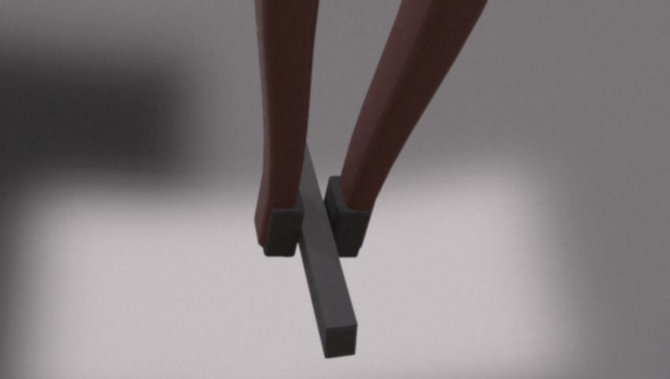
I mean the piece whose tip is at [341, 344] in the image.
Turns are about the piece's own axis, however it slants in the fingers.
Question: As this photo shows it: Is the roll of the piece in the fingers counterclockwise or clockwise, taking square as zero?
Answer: counterclockwise
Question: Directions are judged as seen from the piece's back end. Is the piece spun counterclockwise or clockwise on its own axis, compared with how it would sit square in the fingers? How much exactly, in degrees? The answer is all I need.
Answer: clockwise, 10°
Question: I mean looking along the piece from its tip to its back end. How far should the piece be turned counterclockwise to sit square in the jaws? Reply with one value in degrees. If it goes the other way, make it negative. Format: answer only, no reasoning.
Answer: -10
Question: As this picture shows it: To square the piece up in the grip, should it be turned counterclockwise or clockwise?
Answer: clockwise
